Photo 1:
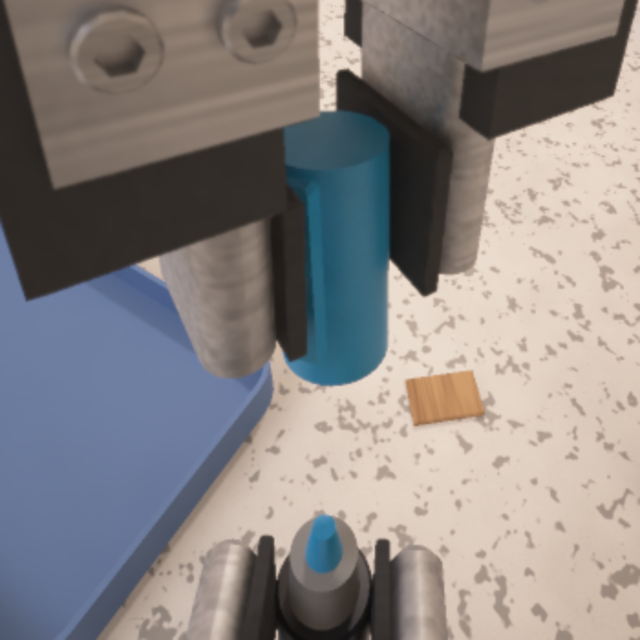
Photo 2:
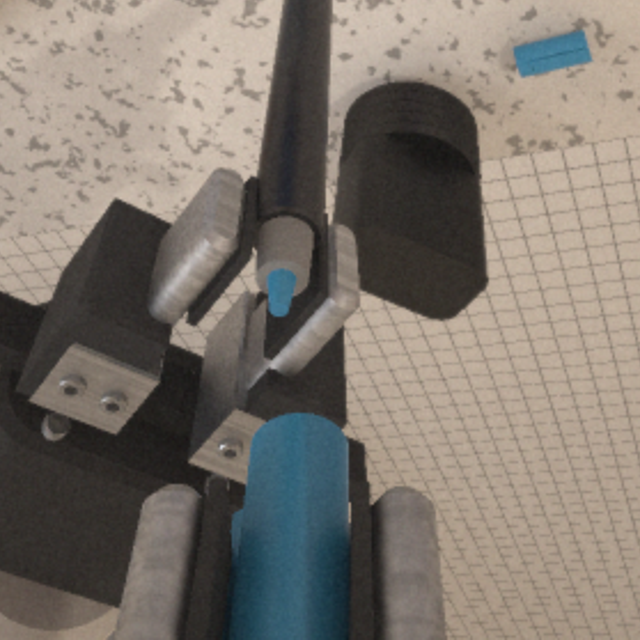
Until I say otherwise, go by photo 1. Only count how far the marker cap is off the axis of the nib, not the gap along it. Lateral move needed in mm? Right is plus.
-1.4 mm

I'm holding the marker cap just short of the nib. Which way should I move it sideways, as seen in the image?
Left.

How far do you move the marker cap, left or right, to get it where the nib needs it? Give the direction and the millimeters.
1.4 mm left

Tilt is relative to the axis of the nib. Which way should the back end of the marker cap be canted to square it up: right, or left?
It should be canted right.

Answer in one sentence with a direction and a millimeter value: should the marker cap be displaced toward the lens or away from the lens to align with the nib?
It should be displaced 7.7 mm toward the lens.

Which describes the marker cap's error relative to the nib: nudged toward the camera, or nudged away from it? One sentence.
It's nudged away from the camera.

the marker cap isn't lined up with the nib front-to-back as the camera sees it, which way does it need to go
forward, toward the camera

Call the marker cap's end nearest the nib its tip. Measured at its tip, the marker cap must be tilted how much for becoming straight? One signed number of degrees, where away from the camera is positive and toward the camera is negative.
+5°
